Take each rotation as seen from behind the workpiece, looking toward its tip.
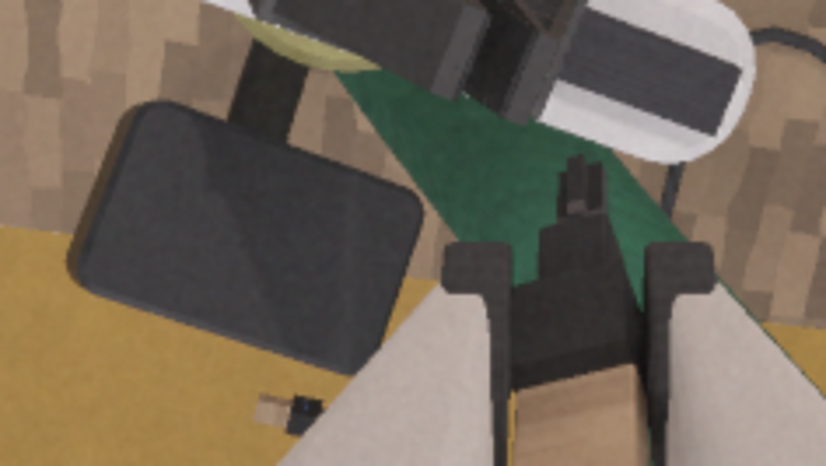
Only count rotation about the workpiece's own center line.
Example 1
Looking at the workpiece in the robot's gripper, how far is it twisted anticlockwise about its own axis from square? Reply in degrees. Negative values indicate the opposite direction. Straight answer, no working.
17
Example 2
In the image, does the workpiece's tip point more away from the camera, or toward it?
away
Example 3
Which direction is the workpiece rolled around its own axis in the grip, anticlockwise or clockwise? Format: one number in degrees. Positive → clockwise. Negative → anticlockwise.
-17
